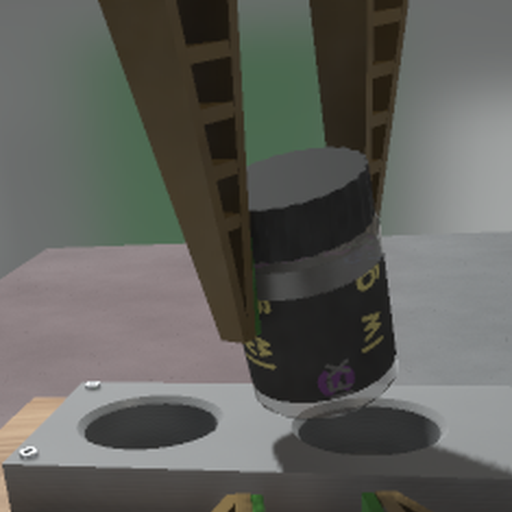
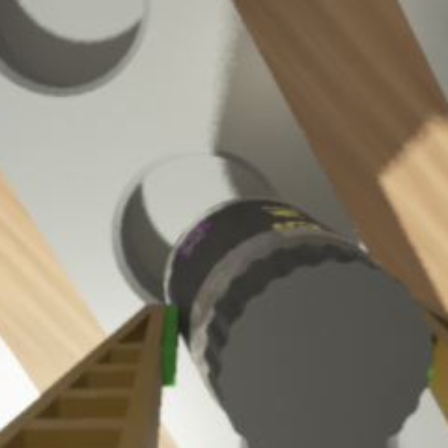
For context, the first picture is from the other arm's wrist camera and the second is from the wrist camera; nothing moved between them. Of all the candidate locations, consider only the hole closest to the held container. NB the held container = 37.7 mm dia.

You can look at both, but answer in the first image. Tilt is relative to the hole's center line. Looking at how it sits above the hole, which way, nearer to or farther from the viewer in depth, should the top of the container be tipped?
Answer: Away from the viewer
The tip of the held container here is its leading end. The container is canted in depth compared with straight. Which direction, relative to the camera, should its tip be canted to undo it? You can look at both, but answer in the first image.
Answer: Toward the camera
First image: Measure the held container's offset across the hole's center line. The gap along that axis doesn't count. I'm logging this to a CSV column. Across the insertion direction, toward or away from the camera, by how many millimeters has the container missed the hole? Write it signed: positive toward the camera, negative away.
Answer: 7
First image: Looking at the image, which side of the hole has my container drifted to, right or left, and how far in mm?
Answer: Left, 12 mm
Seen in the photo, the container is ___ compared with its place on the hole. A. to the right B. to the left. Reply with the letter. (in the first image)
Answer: B
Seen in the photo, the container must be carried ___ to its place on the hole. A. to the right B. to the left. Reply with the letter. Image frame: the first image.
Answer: A
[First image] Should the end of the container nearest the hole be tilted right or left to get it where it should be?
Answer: left
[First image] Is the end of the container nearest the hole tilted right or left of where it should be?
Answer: right
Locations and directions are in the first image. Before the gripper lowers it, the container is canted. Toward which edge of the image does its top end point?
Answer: Left
